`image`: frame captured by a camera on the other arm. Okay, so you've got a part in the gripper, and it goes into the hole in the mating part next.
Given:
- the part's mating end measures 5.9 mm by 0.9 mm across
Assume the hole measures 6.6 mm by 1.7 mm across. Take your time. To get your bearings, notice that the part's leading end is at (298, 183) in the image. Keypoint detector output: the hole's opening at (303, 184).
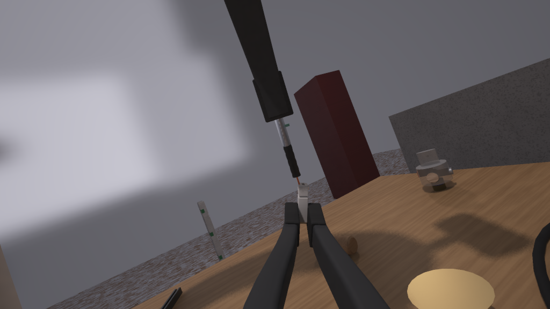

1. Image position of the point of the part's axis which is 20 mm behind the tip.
(289, 153)

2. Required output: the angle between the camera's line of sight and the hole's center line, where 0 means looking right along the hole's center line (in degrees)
79.3

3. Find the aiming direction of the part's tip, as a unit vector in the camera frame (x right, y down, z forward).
[0.31, 0.93, 0.20]

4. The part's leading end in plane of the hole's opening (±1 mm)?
yes

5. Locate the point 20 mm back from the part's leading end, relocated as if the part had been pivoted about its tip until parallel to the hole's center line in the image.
(299, 151)

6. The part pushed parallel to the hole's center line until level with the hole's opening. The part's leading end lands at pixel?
(298, 184)

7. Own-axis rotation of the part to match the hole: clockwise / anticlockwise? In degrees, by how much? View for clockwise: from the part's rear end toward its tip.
Unclear from this view: probably between 32.0 degrees clockwise and 18.0 degrees anticlockwise. I'd look again from closer, or from another side.

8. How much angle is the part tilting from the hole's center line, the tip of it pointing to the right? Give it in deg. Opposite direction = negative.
17.9

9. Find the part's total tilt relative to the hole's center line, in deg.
20.6
